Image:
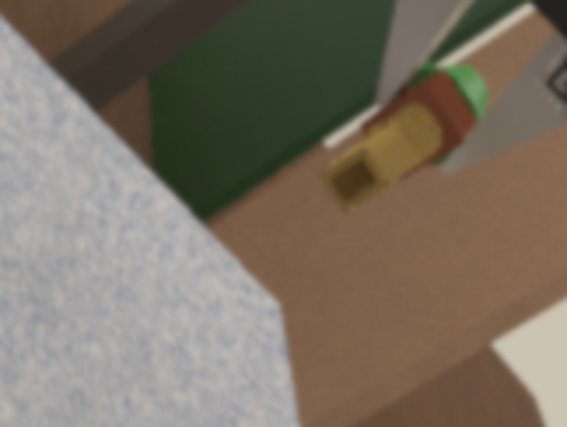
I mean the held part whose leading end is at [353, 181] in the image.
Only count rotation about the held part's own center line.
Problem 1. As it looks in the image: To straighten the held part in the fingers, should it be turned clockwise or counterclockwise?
Counterclockwise
